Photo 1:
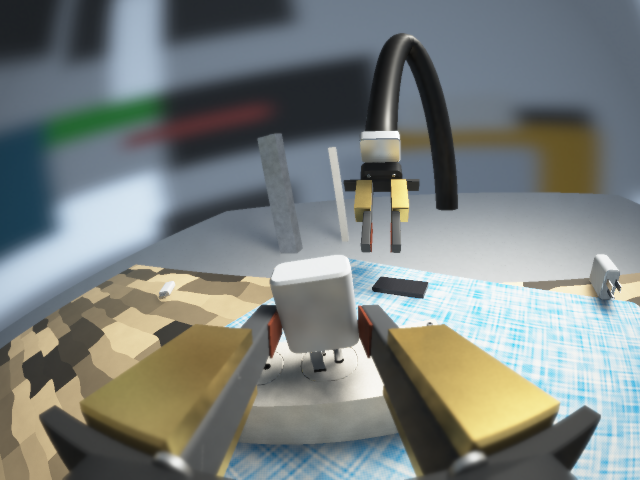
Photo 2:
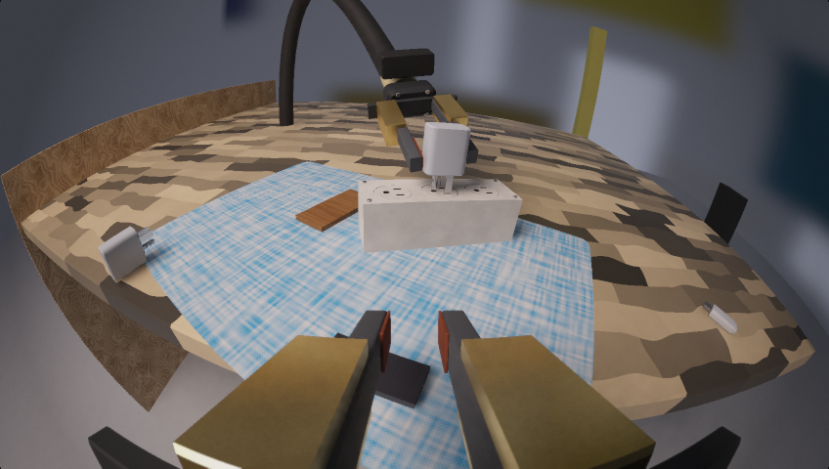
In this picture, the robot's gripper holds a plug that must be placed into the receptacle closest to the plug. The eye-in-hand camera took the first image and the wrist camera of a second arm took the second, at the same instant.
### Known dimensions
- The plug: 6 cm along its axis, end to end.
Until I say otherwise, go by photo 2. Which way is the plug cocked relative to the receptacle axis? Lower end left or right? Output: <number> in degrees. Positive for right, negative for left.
-0.2

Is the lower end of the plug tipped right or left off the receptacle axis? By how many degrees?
left, 0.2 degrees
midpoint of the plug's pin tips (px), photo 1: (328, 359)
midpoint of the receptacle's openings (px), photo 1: (329, 361)
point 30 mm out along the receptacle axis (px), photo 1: (320, 321)
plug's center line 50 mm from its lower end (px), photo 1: (313, 285)
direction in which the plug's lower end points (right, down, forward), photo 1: [0.16, 0.93, 0.32]
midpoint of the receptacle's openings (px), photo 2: (439, 190)
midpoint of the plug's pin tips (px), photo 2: (439, 189)
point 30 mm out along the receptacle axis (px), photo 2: (443, 159)
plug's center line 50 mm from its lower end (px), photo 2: (446, 135)
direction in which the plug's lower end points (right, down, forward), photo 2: [-0.09, 0.85, 0.52]
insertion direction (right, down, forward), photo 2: [-0.08, 0.85, 0.52]
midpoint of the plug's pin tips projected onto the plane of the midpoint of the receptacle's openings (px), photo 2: (439, 190)
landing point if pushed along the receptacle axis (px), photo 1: (329, 361)
